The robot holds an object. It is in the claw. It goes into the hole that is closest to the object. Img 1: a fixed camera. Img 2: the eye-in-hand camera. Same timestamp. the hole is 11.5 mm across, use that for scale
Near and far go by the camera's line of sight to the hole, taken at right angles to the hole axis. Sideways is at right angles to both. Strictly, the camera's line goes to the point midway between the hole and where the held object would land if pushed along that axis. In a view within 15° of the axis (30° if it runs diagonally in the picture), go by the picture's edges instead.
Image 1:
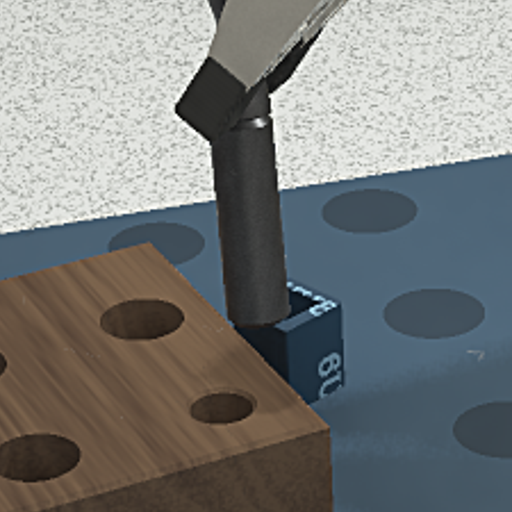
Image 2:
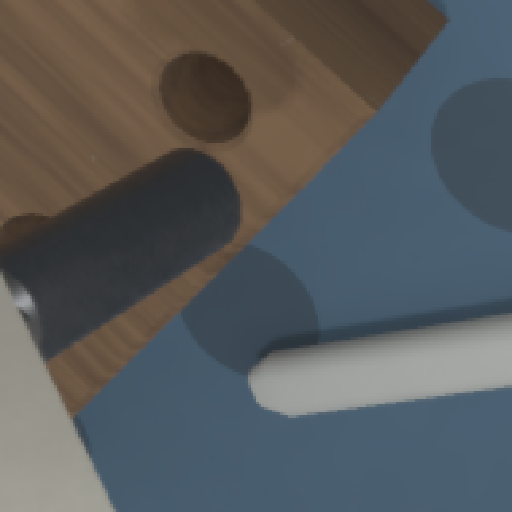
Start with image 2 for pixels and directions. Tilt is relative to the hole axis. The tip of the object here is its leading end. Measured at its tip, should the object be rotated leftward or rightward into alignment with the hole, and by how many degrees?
Leftward, 10.3°
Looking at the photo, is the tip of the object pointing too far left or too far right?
It's pointing too far right.
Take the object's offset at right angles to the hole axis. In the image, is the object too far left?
No
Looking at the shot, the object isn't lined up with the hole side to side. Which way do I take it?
Left
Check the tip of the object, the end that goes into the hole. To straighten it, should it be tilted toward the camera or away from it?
Toward the camera
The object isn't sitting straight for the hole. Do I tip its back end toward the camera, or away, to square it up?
Away
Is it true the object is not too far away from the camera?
Yes
